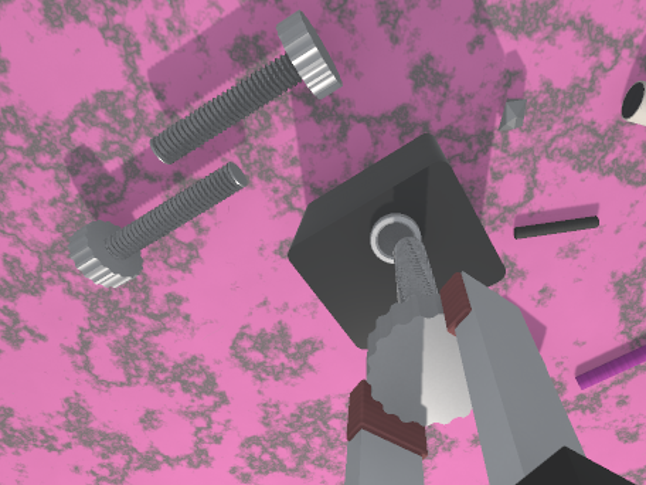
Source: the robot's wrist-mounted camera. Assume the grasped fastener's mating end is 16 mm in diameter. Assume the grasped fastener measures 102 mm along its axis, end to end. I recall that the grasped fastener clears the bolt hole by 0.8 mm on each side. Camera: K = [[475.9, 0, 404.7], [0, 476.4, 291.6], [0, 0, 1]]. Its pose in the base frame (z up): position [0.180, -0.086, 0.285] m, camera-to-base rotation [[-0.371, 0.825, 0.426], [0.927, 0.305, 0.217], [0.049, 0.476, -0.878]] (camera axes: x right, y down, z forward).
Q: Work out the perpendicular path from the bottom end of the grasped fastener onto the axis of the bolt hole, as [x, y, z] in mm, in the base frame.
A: [-2.7, -8.0, 0.0]
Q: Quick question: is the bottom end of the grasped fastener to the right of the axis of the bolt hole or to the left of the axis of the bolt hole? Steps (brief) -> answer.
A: Tip at [409, 251], bolt hole at [395, 240]
Gap along the axis ≈ 0.6 mm
Pushed straight in, it lands at [409, 251]
Its miss has a component of 12.0 px to the right
Scale that way ≈ 2.08 px/mm
Offset = 12.0 / 2.08 = 5.8 mm
Answer: Right
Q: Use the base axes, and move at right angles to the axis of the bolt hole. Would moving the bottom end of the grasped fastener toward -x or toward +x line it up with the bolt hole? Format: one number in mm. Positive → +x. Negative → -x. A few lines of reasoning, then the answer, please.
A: Move to the right ≈ -5.8 mm, along [-0.46, 0.89, 0.00]
Move further from the camera ≈ -6.1 mm, along [0.89, 0.46, 0.00]
x: -5.8 × -0.46 + -6.1 × 0.89 = -2.8 mm
Answer: -2.8
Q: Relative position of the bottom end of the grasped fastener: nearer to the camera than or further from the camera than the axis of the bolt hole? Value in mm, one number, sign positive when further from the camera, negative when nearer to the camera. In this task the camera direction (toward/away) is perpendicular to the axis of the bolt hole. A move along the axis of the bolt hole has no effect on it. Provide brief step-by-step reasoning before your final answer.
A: Tip at [409, 251], bolt hole at [395, 240]
Gap along the axis ≈ 0.6 mm
Pushed straight in, it lands at [409, 251]
Its miss has a component of 11.7 px further from the camera
Scale that way ≈ 1.93 px/mm
Offset = 11.7 / 1.93 = 6.1 mm
Answer: 6.1
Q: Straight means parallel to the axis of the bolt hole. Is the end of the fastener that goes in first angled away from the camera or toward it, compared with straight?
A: away
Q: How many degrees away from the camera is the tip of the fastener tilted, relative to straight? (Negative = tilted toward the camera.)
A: 4°
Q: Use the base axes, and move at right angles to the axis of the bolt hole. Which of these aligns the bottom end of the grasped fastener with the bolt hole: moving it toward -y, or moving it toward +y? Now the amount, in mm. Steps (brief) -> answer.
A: Move to the right ≈ -5.8 mm, along [-0.46, 0.89, 0.00]
Move further from the camera ≈ -6.1 mm, along [0.89, 0.46, 0.00]
y: -5.8 × 0.89 + -6.1 × 0.46 = -8.0 mm
Answer: 8.0 mm -y
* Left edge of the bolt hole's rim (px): [377, 243]
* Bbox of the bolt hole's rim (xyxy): [377, 223, 414, 257]
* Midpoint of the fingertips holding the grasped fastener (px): [430, 354]
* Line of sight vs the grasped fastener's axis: 20°
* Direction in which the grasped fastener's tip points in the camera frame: [-0.06, -0.42, 0.91]
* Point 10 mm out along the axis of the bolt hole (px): [396, 249]
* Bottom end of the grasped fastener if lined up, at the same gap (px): [396, 241]
